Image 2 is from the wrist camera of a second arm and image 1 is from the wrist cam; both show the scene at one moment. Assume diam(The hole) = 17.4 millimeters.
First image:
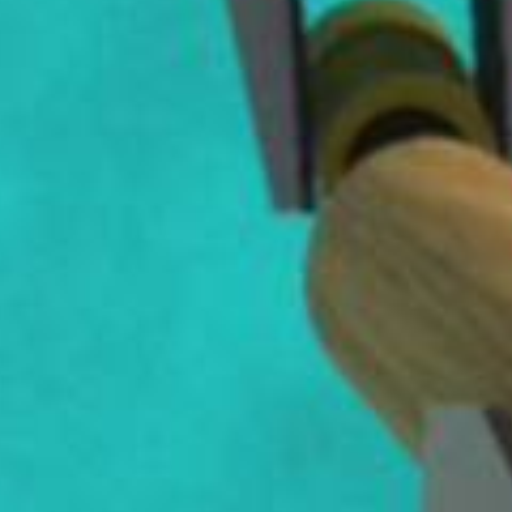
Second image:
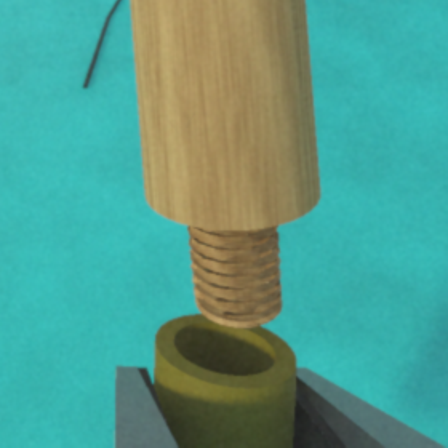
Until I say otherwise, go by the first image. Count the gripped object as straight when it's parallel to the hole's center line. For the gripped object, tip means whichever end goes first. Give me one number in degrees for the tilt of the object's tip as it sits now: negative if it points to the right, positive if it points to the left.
+10°

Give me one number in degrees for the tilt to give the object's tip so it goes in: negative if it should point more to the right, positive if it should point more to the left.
-10°

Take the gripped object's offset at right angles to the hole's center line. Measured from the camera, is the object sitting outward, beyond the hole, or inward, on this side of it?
Outward

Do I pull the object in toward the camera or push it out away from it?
Pull it in toward the camera, 4.7 mm.

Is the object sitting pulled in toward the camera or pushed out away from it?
Pushed out away from the camera, 4.7 mm.

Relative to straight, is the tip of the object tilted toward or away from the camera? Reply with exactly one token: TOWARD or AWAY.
AWAY

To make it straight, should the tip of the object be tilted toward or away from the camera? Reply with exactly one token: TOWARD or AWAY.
TOWARD

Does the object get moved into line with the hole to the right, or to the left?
right
